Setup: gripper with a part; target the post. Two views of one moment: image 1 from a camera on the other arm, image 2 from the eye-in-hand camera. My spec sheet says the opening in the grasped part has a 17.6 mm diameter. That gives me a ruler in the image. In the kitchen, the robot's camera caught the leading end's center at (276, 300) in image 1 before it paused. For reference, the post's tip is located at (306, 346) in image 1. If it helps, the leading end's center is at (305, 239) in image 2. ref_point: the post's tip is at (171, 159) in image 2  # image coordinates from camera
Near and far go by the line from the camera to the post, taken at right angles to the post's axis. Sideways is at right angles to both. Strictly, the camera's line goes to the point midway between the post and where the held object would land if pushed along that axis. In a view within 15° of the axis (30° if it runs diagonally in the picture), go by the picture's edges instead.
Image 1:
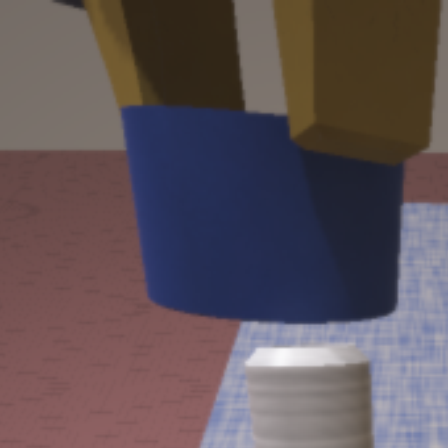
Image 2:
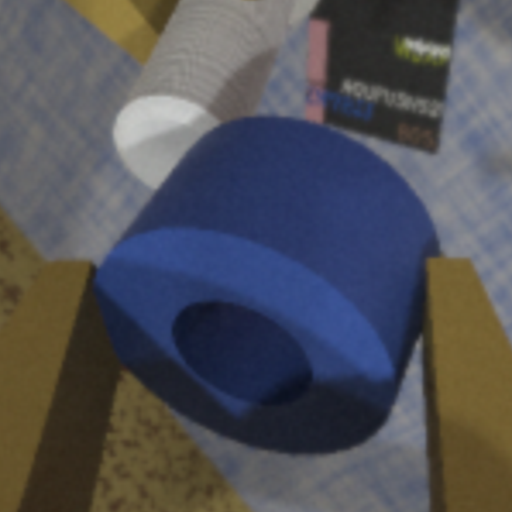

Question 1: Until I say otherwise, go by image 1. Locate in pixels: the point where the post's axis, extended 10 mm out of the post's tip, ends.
(299, 259)
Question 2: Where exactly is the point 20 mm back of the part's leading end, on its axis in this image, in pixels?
(269, 139)
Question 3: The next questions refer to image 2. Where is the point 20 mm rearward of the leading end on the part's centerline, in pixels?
(247, 345)
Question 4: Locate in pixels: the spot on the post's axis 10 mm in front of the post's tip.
(150, 208)
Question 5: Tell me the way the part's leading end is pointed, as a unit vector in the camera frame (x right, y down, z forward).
[0.29, -0.72, 0.63]
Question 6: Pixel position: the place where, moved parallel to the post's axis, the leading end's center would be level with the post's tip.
(312, 210)
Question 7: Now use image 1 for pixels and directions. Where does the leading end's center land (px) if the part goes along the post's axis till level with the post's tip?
(280, 342)
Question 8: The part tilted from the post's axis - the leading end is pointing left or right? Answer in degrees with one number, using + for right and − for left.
-4
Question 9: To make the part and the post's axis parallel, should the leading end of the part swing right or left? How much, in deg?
Right, 4°
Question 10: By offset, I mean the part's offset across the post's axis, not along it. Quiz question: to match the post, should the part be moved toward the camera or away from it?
Toward it
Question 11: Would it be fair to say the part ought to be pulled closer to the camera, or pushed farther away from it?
pulled
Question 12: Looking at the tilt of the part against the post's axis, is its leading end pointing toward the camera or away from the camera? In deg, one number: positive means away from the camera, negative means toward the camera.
10
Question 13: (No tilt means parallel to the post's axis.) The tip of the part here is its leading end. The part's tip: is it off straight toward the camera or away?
Away, by 10°.
